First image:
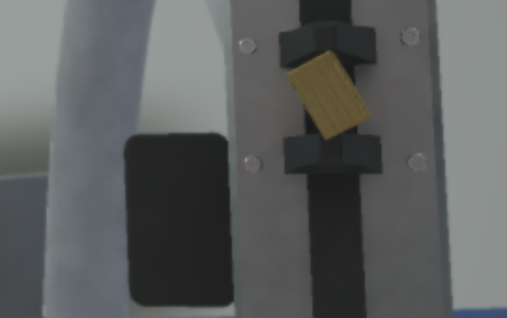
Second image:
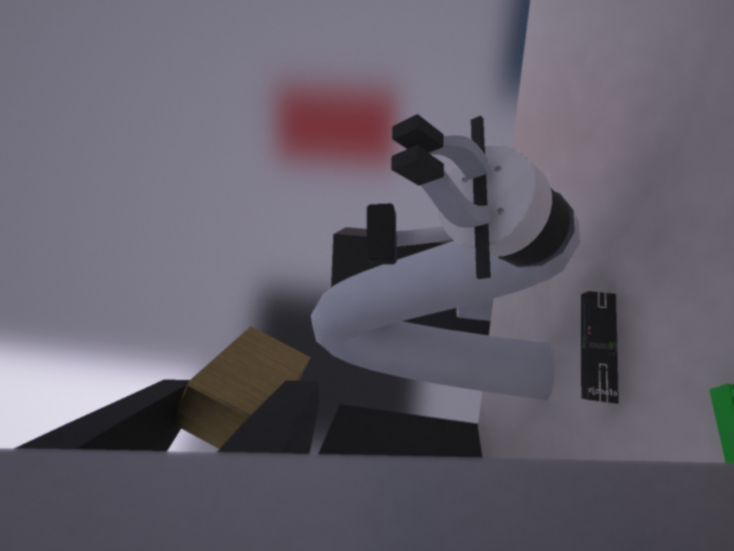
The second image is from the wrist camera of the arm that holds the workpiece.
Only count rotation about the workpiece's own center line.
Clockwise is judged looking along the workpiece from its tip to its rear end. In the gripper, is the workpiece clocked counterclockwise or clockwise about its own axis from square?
counterclockwise
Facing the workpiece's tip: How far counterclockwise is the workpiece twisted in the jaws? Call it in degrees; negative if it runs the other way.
27
